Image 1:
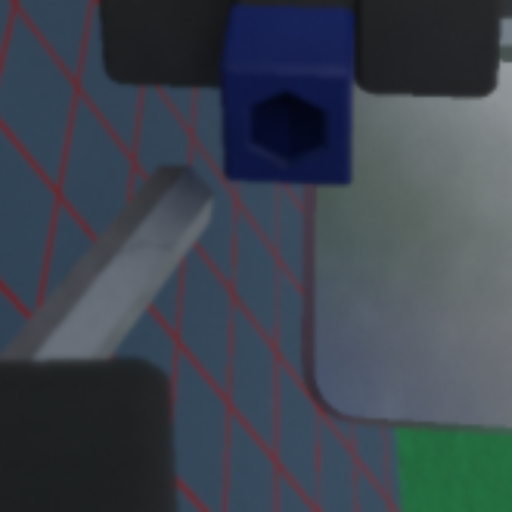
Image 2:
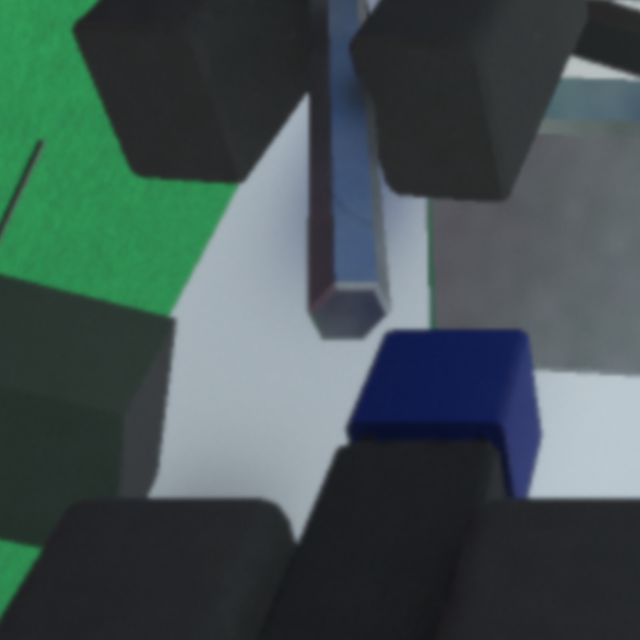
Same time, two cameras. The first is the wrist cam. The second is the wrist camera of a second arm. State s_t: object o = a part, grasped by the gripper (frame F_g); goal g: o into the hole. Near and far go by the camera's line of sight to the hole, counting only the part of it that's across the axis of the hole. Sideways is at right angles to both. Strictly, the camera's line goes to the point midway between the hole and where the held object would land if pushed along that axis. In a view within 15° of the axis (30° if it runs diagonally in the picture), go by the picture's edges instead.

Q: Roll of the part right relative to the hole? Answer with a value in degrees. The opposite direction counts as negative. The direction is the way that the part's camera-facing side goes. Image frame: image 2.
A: -11
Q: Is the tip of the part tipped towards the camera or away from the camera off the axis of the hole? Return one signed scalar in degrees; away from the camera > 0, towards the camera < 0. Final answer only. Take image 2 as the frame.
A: -11
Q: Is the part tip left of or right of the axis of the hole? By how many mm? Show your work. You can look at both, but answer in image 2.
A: Tip at [350, 314], hole at [466, 381]
Gap along the axis ≈ 0.9 mm
Pushed straight in, it lands at [344, 327]
Its miss has a component of 134.1 px left
Scale that way ≈ 18.72 px/mm
Offset = 134.1 / 18.72 = 7.2 mm
So: Left, 7.2 mm
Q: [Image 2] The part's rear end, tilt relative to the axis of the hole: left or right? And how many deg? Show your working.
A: Tip at [350, 314]
30 mm back along its center line: [339, 52]
If it were straight, that would be at [483, 21]
The difference has a component of 124.0 px left
At about 13.43 px/mm, that's 124.0 / 13.43 = 9.2 mm
Its rear end leans asin(9.2 / 30) = 18° that way, so its tip points right
So: Left, 18°
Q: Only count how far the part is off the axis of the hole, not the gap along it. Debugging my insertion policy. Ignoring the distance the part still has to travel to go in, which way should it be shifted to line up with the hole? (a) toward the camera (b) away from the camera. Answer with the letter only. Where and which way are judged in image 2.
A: b
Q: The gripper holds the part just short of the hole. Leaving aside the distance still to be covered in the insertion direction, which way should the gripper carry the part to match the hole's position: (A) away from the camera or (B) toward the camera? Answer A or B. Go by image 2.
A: A
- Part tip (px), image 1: [186, 190]
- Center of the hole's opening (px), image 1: [286, 129]
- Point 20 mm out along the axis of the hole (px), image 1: [260, 428]
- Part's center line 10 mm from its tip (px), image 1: [97, 303]
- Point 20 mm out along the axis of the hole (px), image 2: [539, 152]
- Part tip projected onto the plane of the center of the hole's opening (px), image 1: [188, 180]
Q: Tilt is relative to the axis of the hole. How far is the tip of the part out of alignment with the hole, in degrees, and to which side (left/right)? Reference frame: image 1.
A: 21 degrees, right
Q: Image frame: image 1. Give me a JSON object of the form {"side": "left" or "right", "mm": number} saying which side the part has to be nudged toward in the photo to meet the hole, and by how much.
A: {"side": "right", "mm": 5.4}
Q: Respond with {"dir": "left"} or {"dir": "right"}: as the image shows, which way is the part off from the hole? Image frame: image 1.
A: {"dir": "left"}
